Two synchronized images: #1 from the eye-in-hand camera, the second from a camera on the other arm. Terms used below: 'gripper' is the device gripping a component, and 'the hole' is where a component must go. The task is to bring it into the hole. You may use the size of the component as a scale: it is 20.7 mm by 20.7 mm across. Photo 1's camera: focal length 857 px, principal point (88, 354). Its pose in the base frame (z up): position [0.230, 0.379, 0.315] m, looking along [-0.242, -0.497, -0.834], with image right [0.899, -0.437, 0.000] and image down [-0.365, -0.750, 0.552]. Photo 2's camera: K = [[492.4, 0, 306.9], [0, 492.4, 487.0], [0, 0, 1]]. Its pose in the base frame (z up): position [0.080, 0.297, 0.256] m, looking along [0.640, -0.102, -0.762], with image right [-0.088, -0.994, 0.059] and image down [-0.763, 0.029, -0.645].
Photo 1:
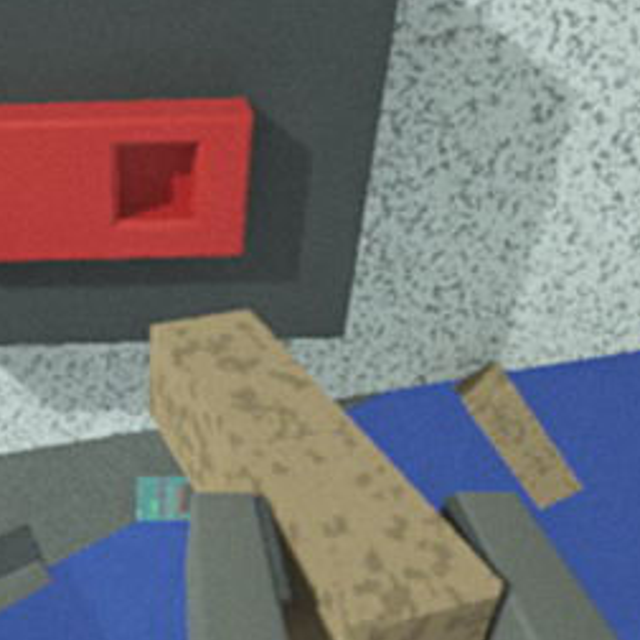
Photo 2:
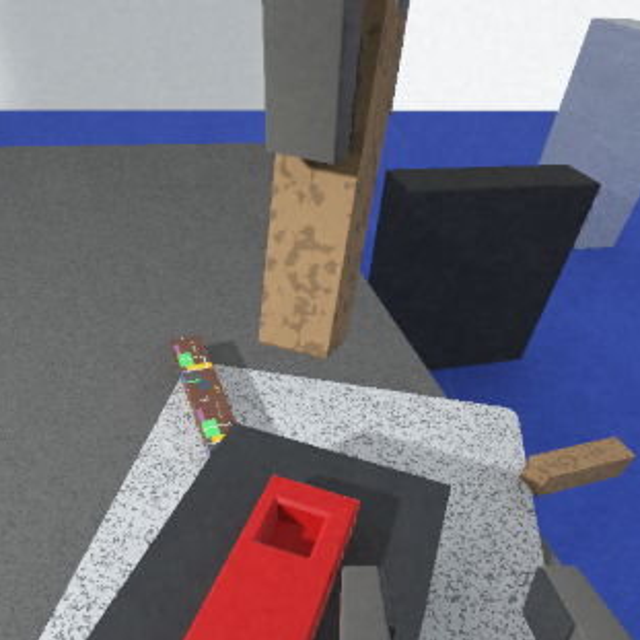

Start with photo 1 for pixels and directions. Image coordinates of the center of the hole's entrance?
(157, 186)
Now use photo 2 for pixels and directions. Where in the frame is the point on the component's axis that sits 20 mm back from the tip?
(313, 272)
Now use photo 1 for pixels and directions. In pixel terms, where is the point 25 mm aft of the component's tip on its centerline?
(250, 432)
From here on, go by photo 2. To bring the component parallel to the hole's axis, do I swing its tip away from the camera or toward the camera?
Away
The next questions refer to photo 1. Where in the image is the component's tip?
(196, 359)
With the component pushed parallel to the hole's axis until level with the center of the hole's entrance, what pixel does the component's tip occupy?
(163, 183)
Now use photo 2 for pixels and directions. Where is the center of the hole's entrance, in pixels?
(293, 526)
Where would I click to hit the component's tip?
(303, 343)
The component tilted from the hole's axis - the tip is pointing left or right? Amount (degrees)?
Left, 5 degrees
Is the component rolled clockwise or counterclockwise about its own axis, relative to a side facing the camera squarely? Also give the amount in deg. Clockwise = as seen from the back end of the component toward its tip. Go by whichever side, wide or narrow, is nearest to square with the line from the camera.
Clockwise, 17 degrees
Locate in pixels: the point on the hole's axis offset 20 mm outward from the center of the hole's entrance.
(294, 498)
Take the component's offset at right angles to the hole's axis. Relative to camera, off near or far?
Far
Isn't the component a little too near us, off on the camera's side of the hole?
No
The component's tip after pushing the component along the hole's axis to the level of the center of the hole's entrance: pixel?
(292, 523)
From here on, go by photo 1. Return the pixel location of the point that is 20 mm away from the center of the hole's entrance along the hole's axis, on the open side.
(162, 215)
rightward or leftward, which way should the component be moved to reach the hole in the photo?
leftward
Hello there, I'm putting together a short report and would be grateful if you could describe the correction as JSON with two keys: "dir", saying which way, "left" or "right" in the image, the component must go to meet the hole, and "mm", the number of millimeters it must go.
{"dir": "left", "mm": 2}
